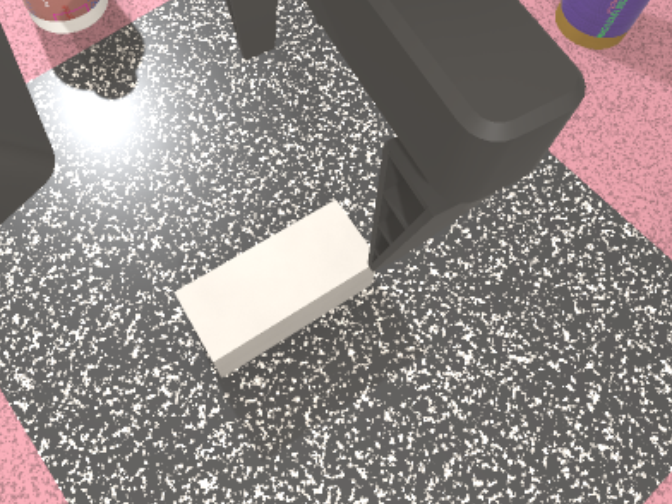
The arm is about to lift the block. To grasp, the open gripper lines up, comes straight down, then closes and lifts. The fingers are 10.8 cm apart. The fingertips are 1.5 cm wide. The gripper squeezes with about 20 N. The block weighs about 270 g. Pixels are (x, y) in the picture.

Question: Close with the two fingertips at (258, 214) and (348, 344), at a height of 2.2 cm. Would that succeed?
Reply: Yes.
